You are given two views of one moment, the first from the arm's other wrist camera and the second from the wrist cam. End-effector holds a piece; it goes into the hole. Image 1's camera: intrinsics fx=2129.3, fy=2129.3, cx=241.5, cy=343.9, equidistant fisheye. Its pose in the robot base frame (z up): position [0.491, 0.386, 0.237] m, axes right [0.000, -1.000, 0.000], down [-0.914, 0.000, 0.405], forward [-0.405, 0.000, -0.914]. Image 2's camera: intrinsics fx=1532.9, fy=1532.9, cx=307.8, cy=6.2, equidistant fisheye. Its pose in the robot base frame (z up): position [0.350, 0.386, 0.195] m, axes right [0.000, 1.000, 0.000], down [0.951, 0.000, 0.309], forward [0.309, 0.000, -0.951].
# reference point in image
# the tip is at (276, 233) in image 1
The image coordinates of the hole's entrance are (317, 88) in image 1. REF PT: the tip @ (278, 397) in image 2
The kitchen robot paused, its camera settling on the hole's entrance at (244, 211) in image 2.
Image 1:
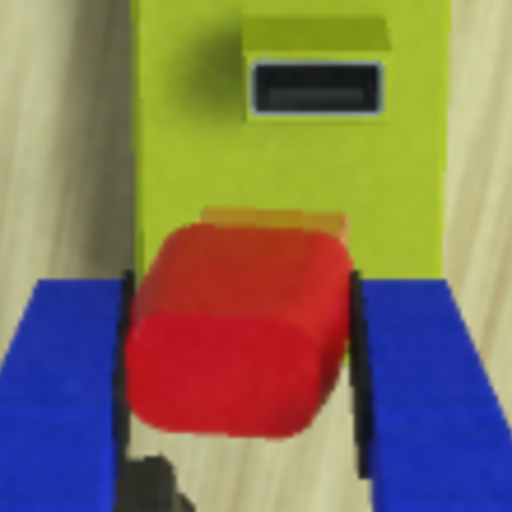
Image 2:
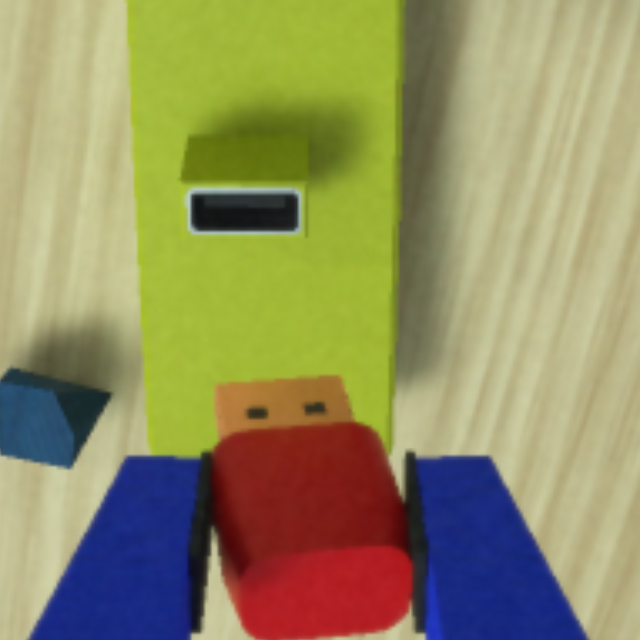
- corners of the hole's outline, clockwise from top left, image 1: (254, 64), (379, 64), (378, 112), (254, 112)
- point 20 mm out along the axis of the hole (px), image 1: (324, 151)
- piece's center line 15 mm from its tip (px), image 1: (250, 301)
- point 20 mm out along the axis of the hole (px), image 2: (237, 292)
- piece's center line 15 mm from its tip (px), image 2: (300, 491)
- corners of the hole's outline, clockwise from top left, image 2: (190, 191), (297, 192), (297, 230), (191, 230)
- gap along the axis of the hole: 41.0 mm
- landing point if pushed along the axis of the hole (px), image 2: (284, 211)
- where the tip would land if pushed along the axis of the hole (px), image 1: (270, 88)

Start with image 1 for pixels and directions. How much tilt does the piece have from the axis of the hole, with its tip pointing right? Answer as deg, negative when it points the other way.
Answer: +8

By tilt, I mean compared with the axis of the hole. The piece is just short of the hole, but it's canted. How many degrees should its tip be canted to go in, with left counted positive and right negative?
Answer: +8°

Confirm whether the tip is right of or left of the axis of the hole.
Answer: left

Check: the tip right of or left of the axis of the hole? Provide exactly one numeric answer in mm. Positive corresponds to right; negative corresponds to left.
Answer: -4.7

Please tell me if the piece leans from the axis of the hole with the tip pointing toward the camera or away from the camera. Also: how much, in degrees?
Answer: 1° away

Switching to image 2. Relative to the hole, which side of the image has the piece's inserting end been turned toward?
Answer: Left

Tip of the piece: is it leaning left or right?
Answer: Left.
